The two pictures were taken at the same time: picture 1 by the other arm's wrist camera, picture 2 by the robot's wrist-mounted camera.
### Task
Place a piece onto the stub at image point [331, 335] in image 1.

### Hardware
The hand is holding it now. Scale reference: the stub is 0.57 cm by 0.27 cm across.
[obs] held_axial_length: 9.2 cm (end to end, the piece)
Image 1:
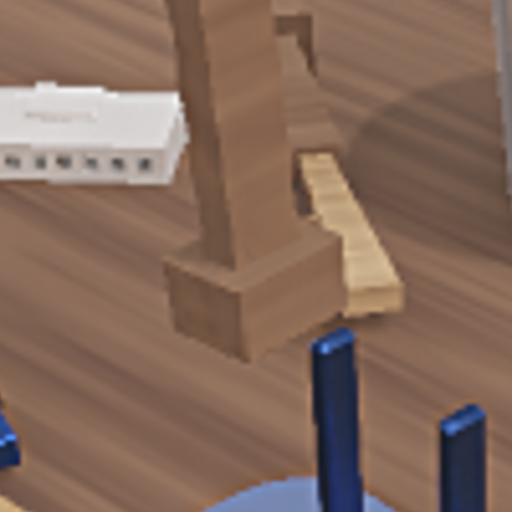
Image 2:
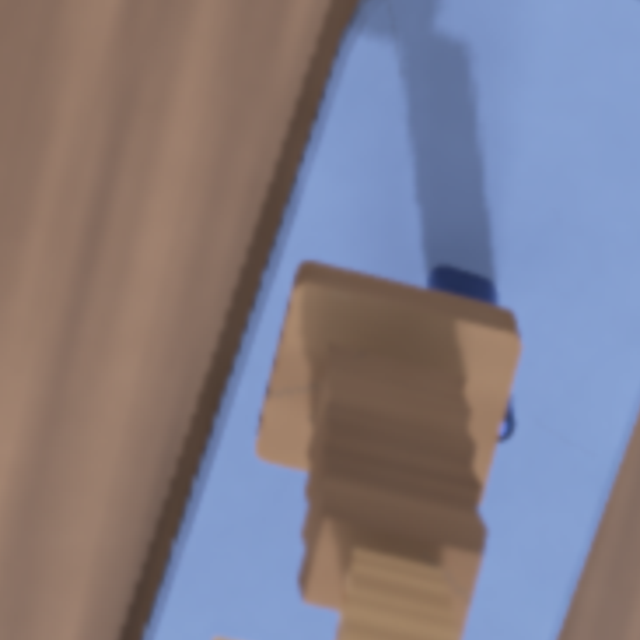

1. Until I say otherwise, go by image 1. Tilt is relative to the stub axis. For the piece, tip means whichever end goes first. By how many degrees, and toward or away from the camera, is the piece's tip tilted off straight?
2 degrees, toward the camera.

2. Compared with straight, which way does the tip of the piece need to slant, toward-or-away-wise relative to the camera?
Away from the camera

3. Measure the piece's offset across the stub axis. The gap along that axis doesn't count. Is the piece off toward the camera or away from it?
toward

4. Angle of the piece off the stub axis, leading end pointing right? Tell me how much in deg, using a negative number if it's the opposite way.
3

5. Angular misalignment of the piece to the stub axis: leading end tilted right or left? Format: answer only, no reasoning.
Right

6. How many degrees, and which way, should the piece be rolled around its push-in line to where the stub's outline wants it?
4° clockwise.

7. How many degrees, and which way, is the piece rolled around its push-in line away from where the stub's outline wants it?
4° counterclockwise.

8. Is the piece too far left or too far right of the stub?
left
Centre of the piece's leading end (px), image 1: (261, 319)
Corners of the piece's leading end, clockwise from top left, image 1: (170, 330), (275, 274), (352, 308), (247, 366)
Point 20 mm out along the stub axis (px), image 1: (322, 164)
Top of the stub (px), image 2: (474, 420)
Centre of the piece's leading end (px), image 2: (387, 369)
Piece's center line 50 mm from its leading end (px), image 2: (393, 585)
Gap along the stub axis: 3.9 mm
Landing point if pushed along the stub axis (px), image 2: (387, 353)
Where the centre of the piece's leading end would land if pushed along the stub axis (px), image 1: (264, 351)

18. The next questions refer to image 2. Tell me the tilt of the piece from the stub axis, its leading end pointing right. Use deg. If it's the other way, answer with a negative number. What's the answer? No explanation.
0
